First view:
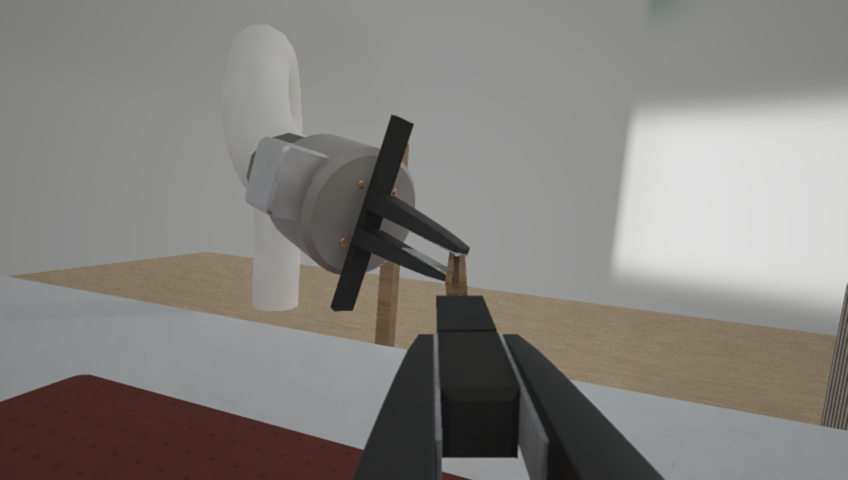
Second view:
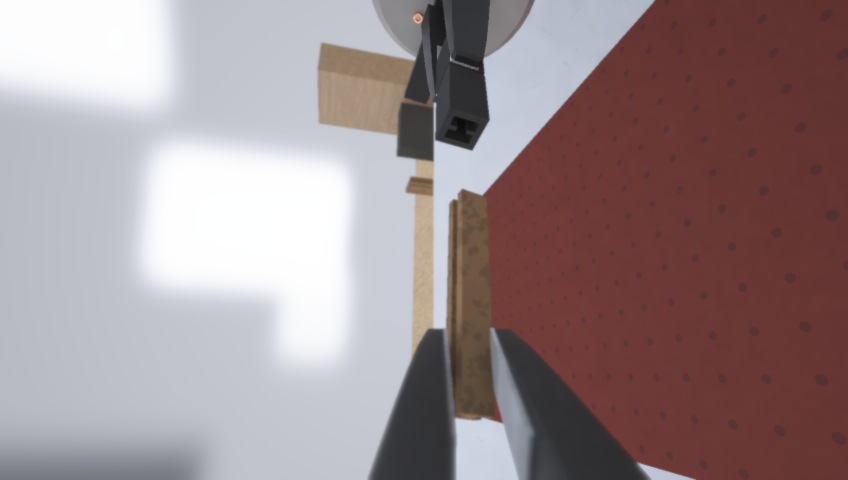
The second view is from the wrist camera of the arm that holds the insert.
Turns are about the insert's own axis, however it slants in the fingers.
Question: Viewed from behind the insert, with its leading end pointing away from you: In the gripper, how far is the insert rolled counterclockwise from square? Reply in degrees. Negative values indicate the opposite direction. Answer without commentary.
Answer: -26
